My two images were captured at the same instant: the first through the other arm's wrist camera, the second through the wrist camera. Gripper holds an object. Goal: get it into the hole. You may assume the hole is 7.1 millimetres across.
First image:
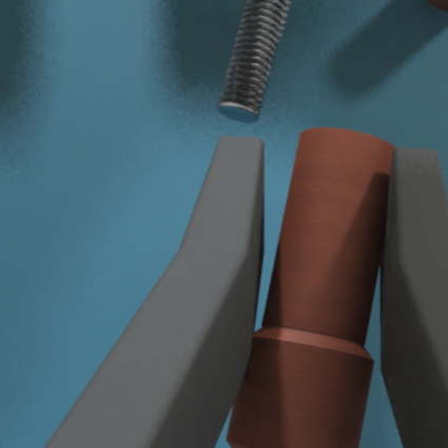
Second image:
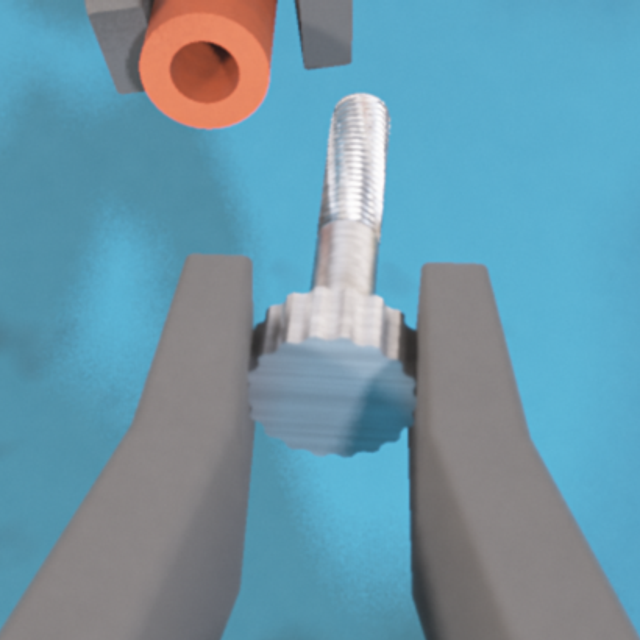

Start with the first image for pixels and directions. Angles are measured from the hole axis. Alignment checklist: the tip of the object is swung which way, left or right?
left
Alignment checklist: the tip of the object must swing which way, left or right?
right
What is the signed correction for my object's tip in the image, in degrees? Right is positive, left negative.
4°
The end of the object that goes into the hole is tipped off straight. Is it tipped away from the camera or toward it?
toward
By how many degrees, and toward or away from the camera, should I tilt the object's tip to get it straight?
3 degrees, away from the camera.
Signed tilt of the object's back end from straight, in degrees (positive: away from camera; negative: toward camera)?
+3°
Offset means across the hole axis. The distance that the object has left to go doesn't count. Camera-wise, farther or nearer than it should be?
Farther
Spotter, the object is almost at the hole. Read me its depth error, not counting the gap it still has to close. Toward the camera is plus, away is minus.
-6 mm
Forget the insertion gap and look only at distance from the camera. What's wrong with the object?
Too far from the camera.
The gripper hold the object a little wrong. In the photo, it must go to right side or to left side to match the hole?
Right side
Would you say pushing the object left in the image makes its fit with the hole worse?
Yes
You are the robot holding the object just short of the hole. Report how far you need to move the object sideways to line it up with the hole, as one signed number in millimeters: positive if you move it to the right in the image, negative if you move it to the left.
+15 mm
